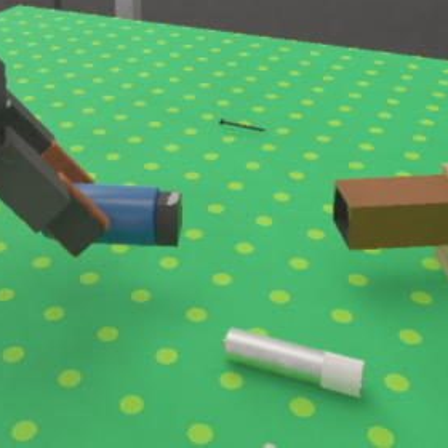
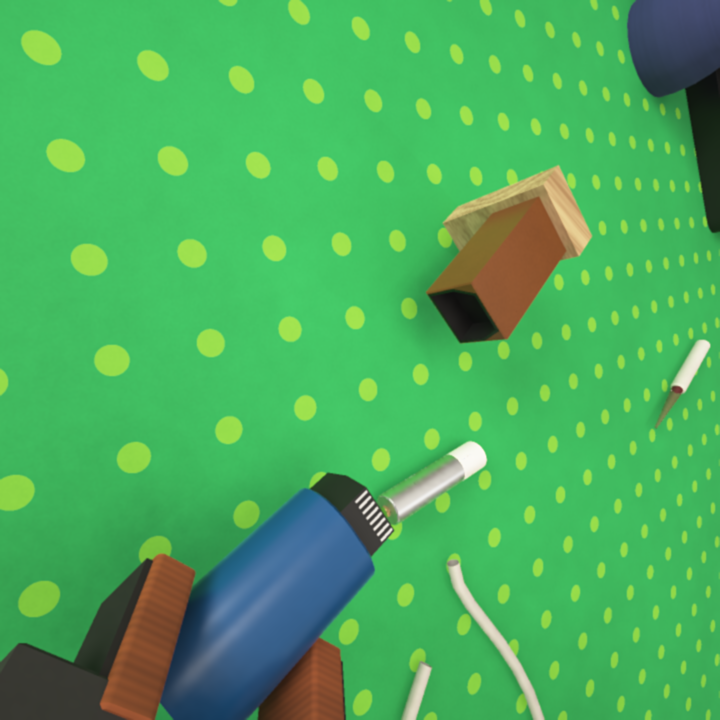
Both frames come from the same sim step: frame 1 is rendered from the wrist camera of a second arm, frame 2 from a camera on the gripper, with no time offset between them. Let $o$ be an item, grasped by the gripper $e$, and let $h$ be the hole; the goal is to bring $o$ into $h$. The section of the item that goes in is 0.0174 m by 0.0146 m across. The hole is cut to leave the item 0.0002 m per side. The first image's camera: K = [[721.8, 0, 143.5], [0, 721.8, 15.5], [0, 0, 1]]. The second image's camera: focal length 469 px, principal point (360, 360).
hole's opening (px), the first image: (341, 214)
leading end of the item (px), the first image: (179, 217)
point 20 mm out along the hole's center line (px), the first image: (288, 216)
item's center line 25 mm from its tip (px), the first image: (113, 214)
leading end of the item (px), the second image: (363, 504)
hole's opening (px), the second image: (464, 316)
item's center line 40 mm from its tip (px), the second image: (216, 652)
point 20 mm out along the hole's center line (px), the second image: (429, 362)
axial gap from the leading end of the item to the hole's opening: 61.8 mm
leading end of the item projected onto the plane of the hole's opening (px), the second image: (487, 327)
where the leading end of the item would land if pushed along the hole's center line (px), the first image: (346, 208)
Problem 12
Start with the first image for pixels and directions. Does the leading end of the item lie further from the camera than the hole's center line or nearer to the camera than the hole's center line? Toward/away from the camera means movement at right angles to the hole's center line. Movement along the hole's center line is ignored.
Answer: nearer
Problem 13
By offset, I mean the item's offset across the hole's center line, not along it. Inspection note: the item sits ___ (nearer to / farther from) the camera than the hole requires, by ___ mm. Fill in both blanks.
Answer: Nearer to, 7.2 mm
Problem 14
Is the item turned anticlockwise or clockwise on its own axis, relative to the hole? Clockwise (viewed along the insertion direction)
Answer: anticlockwise
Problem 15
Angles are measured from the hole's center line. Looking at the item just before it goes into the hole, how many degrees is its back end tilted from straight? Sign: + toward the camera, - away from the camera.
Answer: -9°
